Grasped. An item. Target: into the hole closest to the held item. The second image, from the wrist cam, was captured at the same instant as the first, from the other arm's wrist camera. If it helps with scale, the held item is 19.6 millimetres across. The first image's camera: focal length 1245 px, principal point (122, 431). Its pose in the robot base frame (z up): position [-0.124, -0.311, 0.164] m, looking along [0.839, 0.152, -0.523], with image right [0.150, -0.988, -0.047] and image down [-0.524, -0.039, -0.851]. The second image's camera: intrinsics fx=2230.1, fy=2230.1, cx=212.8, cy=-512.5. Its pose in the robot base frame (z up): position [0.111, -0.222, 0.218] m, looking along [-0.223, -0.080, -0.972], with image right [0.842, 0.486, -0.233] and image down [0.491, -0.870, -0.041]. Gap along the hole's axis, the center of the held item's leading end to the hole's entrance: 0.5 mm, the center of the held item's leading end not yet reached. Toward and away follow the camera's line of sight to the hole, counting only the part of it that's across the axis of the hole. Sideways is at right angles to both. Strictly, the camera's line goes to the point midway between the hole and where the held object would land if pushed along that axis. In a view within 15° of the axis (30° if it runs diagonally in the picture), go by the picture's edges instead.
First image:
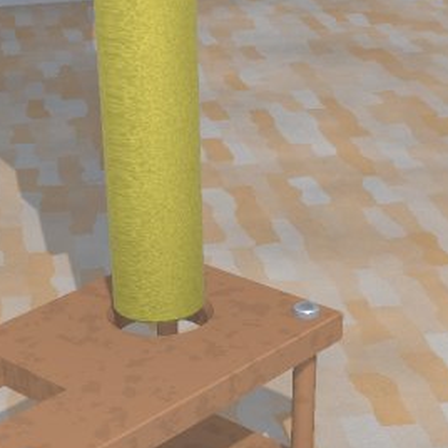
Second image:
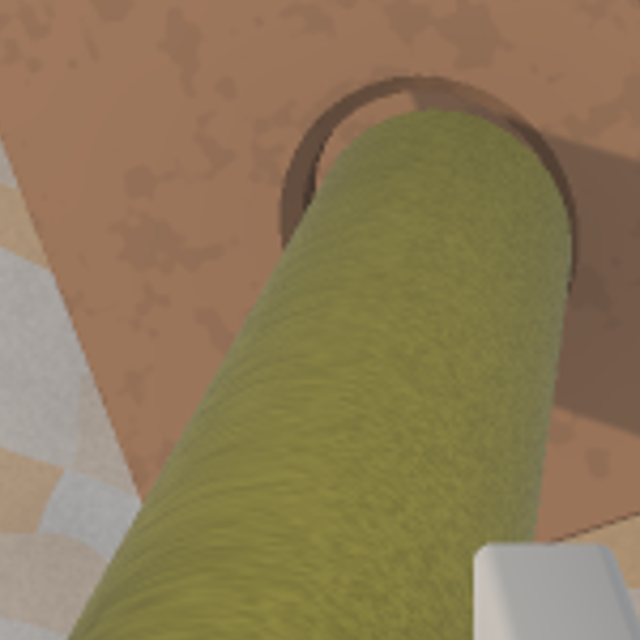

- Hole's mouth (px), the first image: (160, 311)
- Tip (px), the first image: (159, 306)
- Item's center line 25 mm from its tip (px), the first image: (154, 194)
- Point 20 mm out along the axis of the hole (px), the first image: (156, 223)
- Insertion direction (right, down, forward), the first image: [0.05, 0.85, 0.52]
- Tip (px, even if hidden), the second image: (442, 236)
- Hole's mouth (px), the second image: (427, 228)
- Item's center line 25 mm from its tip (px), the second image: (405, 347)
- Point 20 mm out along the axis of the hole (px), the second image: (385, 311)
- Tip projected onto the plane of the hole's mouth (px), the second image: (443, 234)
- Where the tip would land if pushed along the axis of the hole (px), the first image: (159, 308)

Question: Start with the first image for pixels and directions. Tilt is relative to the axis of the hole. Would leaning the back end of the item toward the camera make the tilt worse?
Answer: No

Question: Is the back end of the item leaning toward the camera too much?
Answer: No

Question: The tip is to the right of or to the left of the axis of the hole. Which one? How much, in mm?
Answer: 0 mm

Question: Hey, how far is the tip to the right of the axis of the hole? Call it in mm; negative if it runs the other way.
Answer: 0

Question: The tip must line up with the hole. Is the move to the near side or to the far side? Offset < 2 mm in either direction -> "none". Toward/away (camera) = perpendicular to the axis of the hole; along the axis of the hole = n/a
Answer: none

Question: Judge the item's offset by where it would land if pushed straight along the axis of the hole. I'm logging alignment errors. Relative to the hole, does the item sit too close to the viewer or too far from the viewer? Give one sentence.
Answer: It sits too far from the viewer.
